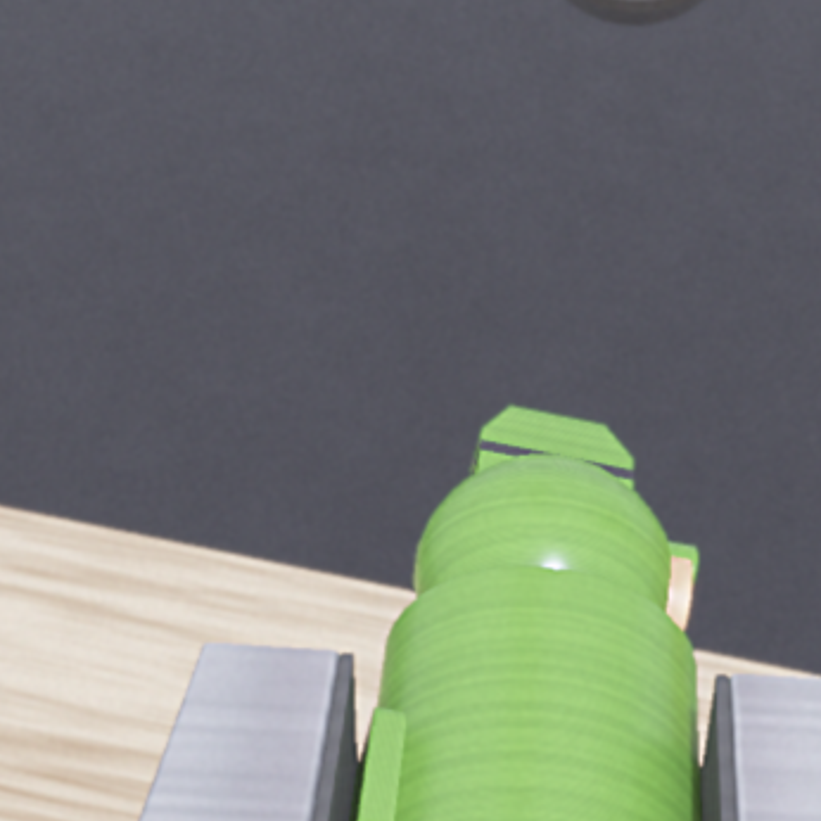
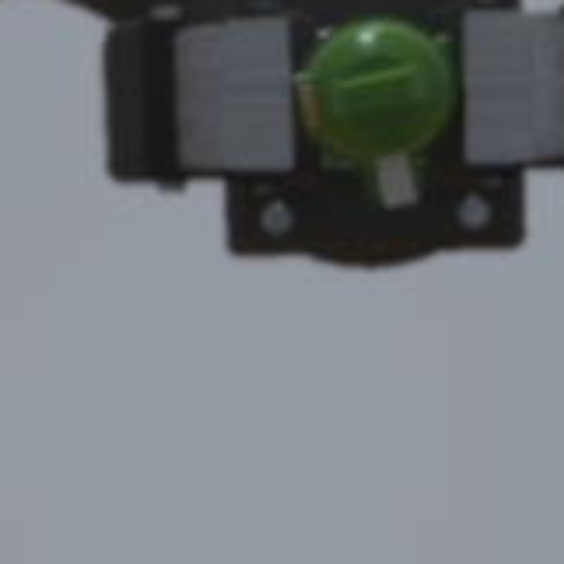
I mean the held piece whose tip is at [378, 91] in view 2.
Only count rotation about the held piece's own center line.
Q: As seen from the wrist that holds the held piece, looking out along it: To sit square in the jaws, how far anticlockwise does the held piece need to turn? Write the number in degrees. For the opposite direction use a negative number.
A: 11
